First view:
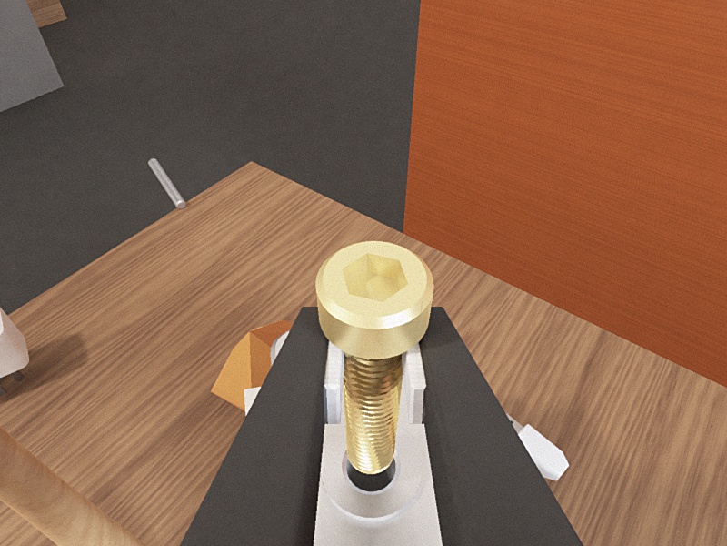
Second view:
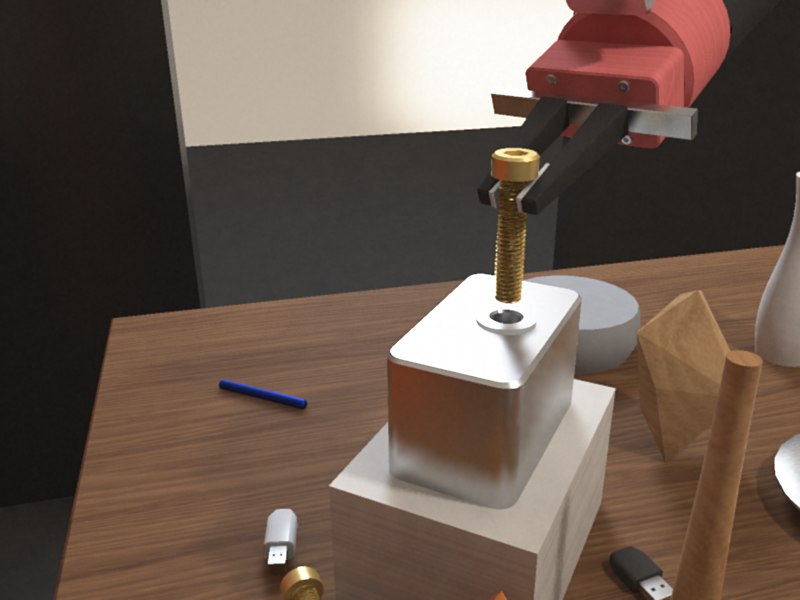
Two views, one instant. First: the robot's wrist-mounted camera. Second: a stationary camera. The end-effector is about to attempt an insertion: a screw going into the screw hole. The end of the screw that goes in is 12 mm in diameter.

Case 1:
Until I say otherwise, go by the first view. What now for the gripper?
It's lined up and straight, so push it straight in.
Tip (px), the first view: [370, 451]
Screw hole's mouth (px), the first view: [371, 464]
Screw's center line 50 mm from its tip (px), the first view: [373, 325]
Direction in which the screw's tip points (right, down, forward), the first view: [0.00, 0.69, 0.72]
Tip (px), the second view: [507, 298]
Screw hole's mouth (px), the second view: [506, 316]
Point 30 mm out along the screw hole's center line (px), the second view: [509, 250]
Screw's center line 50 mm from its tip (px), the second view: [514, 184]
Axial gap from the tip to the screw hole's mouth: 8.2 mm
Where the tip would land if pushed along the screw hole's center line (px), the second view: [506, 316]
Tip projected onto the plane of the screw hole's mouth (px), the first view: [370, 464]
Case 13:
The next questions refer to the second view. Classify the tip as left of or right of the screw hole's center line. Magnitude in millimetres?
Right, 0.2 mm
